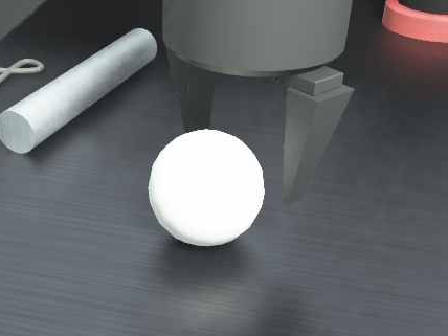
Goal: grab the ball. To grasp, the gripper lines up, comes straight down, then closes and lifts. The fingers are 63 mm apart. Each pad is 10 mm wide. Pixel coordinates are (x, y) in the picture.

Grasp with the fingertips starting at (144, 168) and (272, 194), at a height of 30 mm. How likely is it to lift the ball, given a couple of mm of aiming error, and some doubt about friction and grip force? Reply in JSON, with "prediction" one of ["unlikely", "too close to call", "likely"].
{"prediction": "likely"}
